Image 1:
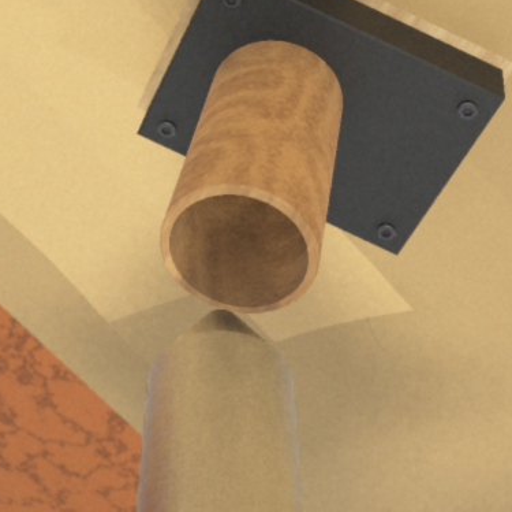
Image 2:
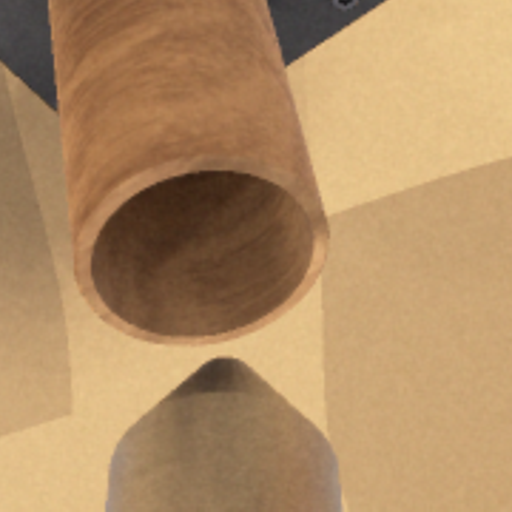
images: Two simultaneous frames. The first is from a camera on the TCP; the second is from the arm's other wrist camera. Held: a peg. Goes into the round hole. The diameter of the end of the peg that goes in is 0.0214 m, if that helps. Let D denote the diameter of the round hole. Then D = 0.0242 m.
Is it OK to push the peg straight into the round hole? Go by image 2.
Not yet. Swing the peg's rear end 8° right and 6° to the far side, pivoting on its tip. Then push it straight in.
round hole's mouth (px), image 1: [238, 252]
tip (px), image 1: [220, 323]
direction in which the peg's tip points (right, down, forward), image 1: [0.01, -0.44, 0.90]
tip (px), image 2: [225, 379]
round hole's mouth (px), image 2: [203, 256]
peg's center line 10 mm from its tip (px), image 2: [224, 456]
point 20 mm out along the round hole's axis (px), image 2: [230, 402]
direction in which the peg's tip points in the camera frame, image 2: [0.01, -0.44, 0.90]
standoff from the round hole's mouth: 17 mm
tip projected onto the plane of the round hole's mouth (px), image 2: [202, 256]
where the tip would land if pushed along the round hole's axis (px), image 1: [238, 252]
